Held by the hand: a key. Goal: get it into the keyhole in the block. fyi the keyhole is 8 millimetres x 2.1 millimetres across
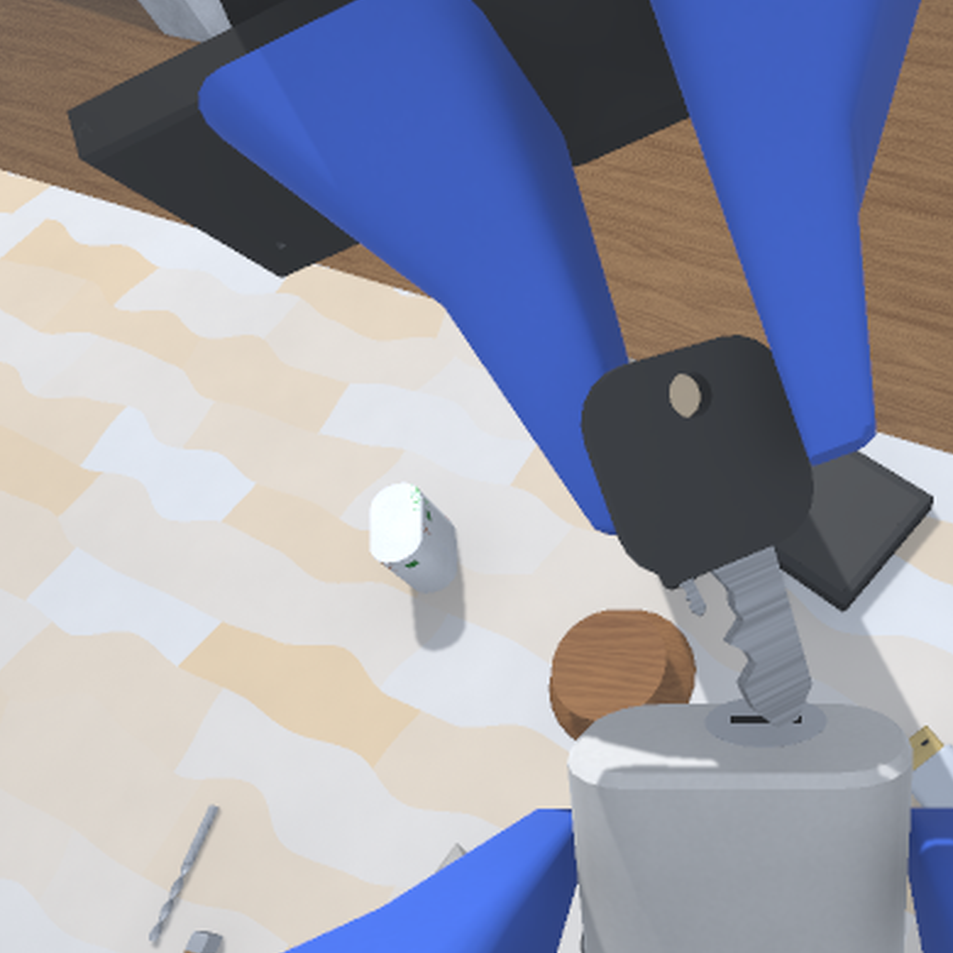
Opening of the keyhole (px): [765, 720]
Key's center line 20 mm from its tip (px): [731, 545]
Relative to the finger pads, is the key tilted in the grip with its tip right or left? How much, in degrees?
Left, 5 deg
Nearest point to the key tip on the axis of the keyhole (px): [765, 703]
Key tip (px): [784, 721]
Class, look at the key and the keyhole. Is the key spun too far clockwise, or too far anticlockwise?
anticlockwise
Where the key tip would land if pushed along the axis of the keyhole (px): [784, 738]
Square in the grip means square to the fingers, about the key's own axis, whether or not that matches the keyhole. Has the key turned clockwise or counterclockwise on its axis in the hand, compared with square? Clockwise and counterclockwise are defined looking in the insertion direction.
Counterclockwise
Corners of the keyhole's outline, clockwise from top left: [731, 716], [801, 716], [801, 723], [729, 724]
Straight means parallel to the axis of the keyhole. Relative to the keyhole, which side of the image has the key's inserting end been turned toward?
Right
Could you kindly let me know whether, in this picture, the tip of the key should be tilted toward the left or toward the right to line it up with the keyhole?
The tip should be tilted toward the left.
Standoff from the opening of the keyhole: 2 mm
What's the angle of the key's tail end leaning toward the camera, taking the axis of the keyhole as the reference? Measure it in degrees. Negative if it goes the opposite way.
5
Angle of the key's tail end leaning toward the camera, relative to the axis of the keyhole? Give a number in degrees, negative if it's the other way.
5
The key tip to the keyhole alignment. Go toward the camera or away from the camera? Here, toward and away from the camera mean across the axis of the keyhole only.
Away
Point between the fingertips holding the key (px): [737, 489]
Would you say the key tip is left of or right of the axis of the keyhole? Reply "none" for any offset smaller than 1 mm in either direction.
Right
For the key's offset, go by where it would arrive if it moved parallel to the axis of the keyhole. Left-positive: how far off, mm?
-2 mm
